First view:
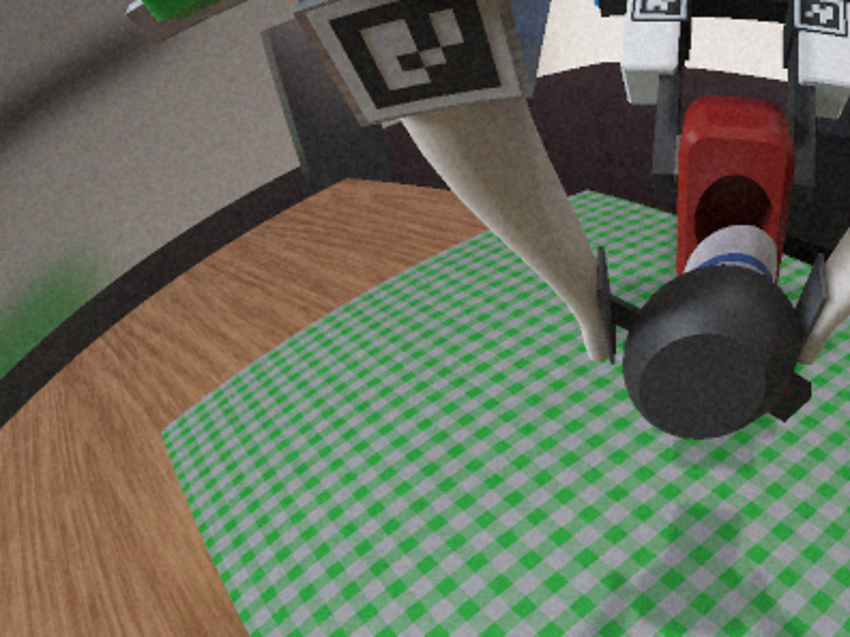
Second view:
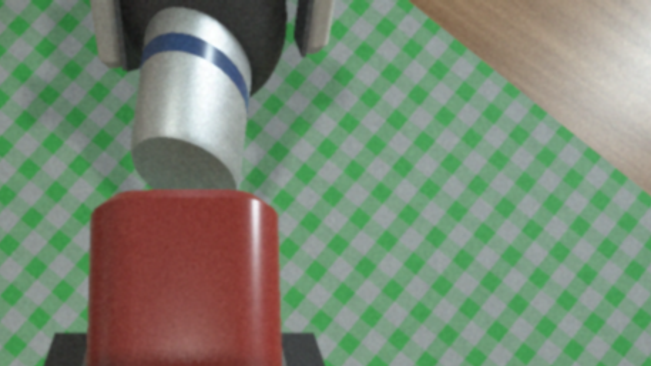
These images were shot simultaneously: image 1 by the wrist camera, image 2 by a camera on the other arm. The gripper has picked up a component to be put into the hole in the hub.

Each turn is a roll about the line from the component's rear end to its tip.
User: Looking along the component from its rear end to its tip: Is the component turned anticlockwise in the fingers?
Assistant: No
